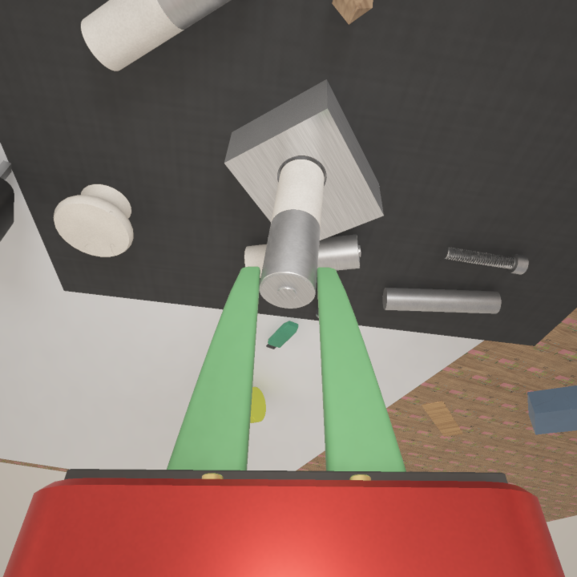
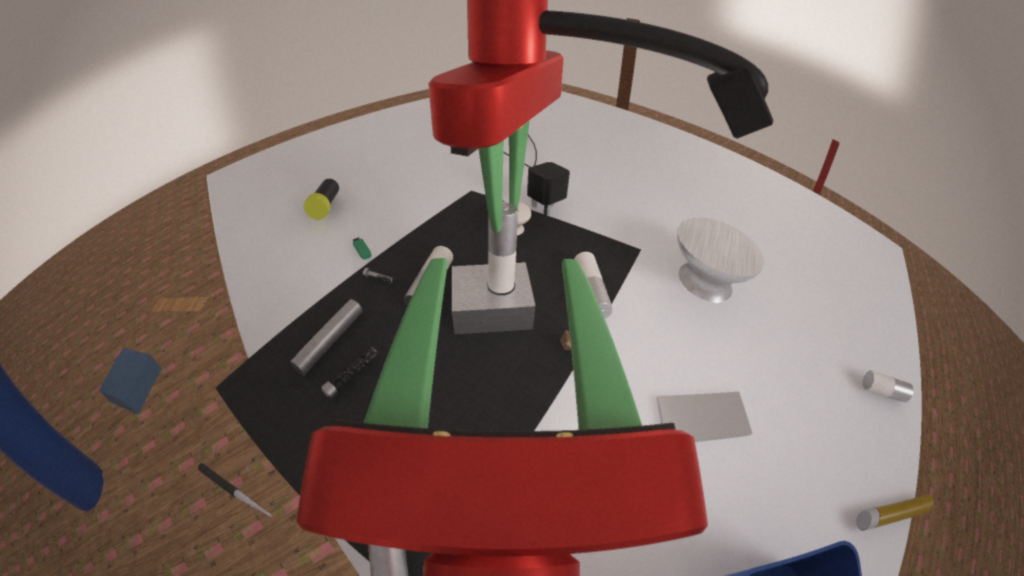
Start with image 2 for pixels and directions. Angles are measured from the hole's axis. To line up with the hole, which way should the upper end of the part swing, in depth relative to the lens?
Toward the lens
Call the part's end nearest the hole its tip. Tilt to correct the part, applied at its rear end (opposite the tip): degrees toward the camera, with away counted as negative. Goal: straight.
3°
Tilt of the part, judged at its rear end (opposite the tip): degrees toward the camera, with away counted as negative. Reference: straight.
-3°
